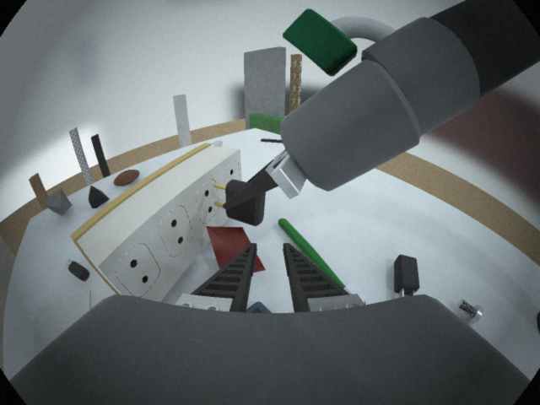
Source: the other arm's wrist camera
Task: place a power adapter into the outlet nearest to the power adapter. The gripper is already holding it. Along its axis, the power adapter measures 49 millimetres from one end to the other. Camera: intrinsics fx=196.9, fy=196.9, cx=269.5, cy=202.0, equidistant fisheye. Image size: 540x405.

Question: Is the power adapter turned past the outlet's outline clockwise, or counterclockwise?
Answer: clockwise

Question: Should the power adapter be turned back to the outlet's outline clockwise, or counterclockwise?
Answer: counterclockwise

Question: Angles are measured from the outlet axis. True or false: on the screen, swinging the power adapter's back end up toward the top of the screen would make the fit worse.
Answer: False

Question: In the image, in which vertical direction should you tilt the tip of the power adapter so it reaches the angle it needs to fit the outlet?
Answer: Down

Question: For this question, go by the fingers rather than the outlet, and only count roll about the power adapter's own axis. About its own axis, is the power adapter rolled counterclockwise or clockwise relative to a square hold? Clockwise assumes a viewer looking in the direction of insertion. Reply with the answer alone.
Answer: clockwise

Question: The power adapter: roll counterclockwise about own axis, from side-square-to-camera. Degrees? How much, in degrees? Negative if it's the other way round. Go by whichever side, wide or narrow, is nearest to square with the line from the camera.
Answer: 30

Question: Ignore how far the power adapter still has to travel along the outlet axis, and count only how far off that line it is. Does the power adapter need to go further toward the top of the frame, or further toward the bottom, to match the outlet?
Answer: Further toward the bottom

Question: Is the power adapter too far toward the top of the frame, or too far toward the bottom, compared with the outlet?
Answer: Too far toward the top

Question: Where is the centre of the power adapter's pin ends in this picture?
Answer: [214, 194]

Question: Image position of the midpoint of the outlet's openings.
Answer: [208, 201]

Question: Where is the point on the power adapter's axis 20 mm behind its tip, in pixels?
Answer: [232, 199]

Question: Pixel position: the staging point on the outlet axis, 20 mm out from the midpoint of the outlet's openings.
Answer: [225, 206]

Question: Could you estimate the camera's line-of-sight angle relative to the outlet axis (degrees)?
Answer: 56

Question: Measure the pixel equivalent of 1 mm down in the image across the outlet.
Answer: 1.0

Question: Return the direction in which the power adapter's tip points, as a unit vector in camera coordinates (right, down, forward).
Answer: [-0.92, -0.25, 0.31]

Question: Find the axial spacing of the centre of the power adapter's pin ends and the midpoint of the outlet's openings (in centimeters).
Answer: 0.73

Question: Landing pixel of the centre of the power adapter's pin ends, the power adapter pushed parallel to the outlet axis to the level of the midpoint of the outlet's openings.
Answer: [208, 192]
